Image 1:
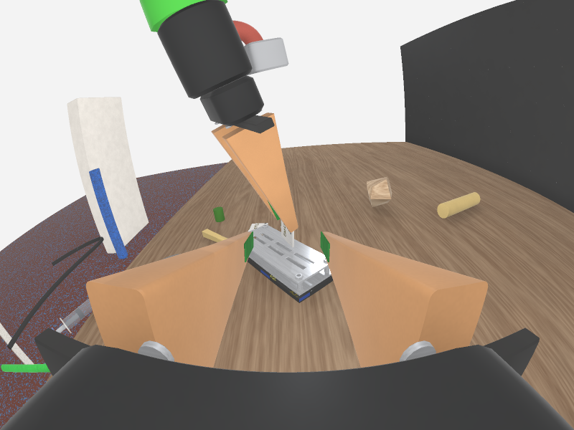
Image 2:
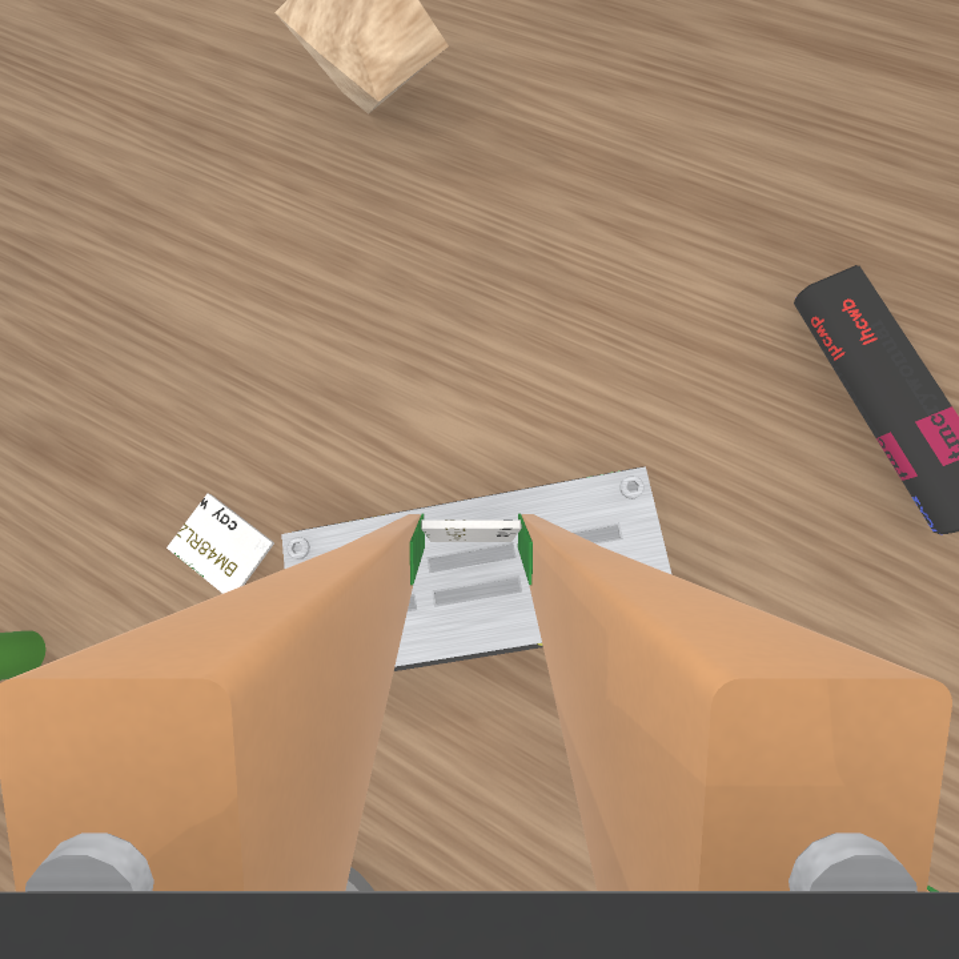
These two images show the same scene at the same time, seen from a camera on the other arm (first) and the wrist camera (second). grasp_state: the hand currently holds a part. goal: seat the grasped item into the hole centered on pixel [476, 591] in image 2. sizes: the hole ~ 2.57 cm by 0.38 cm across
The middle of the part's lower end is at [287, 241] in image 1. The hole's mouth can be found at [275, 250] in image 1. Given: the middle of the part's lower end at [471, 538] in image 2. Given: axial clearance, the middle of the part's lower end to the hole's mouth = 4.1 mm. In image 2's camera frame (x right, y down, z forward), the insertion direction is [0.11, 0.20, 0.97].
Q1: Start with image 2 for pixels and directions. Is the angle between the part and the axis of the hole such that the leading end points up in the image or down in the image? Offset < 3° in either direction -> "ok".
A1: ok
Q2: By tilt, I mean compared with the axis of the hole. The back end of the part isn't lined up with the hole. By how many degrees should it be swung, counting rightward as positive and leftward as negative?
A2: -7°
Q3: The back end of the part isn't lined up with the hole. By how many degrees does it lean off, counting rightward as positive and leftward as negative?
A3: +7°
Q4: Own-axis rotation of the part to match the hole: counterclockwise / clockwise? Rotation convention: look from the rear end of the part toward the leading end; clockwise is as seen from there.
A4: Counterclockwise
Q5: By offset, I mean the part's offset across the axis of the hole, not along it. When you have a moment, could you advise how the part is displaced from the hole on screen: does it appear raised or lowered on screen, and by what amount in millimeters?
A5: Raised, 15.4 mm
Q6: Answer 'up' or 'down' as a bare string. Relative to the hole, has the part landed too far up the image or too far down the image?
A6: up
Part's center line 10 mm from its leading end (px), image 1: [287, 233]
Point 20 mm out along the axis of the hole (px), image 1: [273, 233]
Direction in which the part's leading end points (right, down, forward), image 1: [0.02, 0.87, 0.48]
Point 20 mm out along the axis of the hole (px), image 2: [468, 591]
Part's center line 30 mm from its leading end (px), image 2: [471, 525]
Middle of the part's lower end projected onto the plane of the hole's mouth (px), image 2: [472, 539]
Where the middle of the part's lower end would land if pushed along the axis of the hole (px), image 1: [287, 244]
